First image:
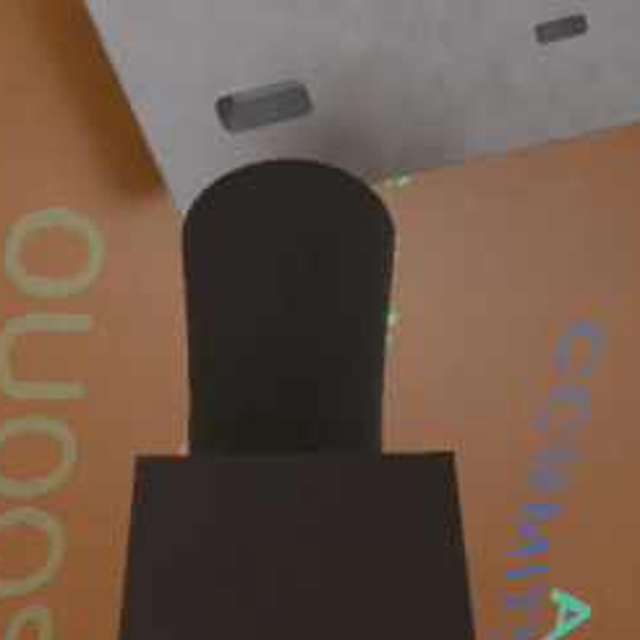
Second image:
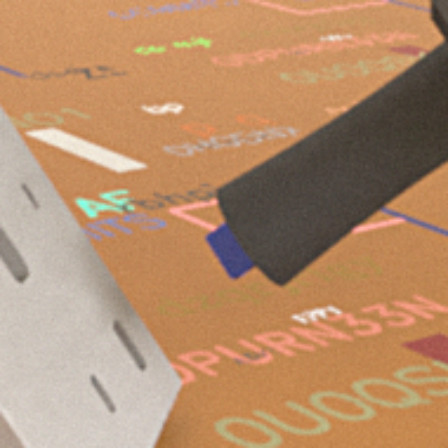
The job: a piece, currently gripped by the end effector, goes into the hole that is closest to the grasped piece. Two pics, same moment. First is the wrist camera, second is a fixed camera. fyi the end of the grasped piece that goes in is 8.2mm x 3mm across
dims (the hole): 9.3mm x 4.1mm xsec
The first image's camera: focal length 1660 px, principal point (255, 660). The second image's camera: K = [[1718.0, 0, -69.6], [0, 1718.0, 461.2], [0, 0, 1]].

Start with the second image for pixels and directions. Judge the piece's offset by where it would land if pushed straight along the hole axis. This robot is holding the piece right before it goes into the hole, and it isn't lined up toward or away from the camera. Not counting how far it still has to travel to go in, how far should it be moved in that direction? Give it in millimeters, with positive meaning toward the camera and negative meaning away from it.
-3.6 mm
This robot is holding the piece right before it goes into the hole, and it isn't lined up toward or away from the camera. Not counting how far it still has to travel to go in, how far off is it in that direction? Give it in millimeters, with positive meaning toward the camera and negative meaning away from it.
+3.6 mm
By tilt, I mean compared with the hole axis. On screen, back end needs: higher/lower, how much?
Lower, 5.1°
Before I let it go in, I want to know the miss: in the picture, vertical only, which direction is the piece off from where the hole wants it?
Up
